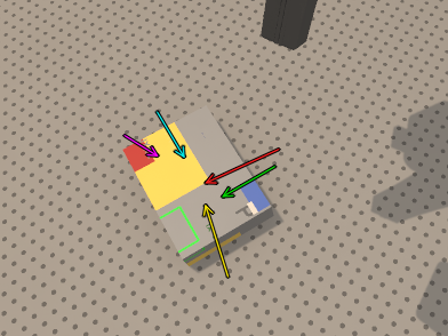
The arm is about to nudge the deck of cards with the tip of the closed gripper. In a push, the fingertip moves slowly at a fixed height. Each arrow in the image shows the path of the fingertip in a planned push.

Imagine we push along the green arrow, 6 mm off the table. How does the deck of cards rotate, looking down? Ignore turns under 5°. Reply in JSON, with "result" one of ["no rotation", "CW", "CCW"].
{"result": "CW"}
